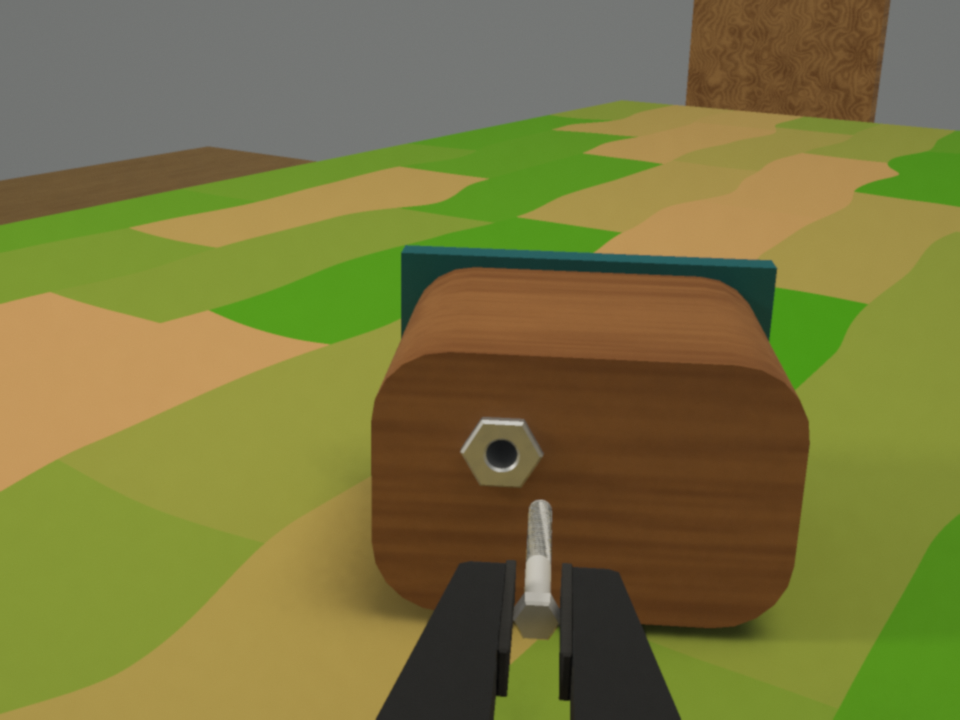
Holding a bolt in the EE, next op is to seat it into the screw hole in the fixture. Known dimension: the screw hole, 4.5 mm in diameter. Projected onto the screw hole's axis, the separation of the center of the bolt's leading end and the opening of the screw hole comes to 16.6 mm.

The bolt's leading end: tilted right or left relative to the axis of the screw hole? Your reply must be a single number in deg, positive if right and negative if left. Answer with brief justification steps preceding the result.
Leading end at (540, 509)
20 mm back along its center line: (537, 590)
If it were straight, that would be at (536, 590)
The difference has a component of 1.1 px right
At about 8.95 px/mm, that's 1.1 / 8.95 = 0.1 mm
Its tail end leans asin(0.1 / 20) = 0° that way
Final answer: 0
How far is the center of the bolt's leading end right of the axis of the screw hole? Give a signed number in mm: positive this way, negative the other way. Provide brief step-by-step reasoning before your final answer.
Leading end at (540, 509), screw hole at (501, 455)
Gap along the axis ≈ 16.6 mm
Pushed straight in, it lands at (542, 457)
Its miss has a component of 41.4 px right
Scale that way ≈ 7.04 px/mm
Offset = 41.4 / 7.04 = 5.9 mm
Final answer: 5.9
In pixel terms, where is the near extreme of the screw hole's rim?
(502, 440)
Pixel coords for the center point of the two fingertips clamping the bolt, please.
(538, 582)
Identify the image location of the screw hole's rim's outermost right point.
(517, 456)
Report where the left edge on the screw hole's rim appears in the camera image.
(485, 453)
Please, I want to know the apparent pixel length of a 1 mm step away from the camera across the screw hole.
6.4
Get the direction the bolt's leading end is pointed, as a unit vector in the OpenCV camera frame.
[0.06, -0.32, 0.95]
